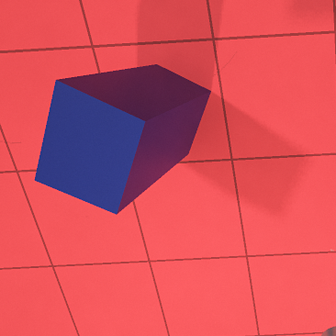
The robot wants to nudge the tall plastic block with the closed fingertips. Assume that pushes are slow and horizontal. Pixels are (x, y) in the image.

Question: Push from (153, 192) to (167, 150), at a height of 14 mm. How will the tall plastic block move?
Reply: It slides, and turns counterclockwise by about 30° (seen from above).
